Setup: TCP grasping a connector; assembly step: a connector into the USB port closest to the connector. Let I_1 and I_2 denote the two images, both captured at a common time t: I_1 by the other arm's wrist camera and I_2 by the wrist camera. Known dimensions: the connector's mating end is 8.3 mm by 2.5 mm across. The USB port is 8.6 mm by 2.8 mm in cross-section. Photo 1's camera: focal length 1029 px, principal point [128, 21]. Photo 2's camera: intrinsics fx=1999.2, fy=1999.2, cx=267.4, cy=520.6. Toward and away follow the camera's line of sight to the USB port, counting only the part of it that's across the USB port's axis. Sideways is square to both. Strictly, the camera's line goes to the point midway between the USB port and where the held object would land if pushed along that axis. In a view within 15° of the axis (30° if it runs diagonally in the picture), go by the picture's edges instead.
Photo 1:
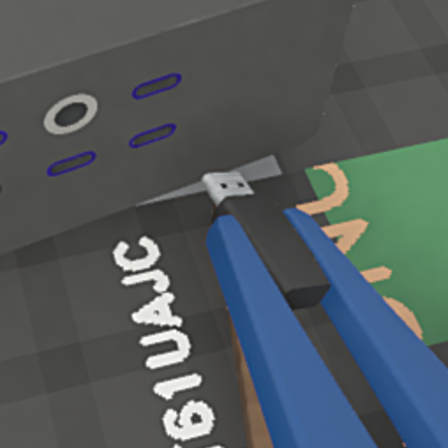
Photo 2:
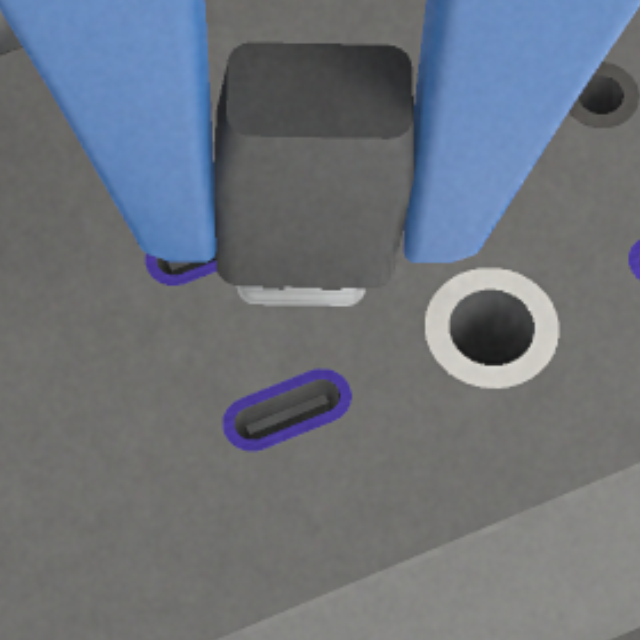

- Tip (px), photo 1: [220, 177]
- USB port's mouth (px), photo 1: [156, 86]
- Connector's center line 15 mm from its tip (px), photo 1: [264, 242]
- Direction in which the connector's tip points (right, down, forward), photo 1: [-0.42, -0.60, 0.67]
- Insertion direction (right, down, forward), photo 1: [-0.41, -0.67, 0.61]
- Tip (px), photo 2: [300, 288]
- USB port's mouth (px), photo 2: [287, 409]
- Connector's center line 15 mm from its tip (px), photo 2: [310, 187]
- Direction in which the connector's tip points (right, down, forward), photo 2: [-0.02, 0.28, 0.96]
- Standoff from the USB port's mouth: 24.4 mm
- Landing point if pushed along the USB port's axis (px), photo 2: [297, 440]
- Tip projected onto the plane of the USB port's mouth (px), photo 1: [159, 76]
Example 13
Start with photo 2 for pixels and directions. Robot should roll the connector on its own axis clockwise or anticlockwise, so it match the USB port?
anticlockwise
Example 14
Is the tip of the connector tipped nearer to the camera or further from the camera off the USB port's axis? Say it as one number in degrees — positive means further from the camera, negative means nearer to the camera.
5
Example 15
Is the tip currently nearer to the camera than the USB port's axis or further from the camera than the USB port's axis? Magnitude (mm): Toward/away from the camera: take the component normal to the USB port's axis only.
2.5 mm nearer
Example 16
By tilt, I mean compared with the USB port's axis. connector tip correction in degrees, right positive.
2
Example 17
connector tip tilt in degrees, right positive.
-2
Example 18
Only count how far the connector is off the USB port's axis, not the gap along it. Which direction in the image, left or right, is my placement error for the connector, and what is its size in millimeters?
Right, 0.8 mm
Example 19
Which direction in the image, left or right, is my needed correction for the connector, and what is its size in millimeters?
Left, 0.8 mm
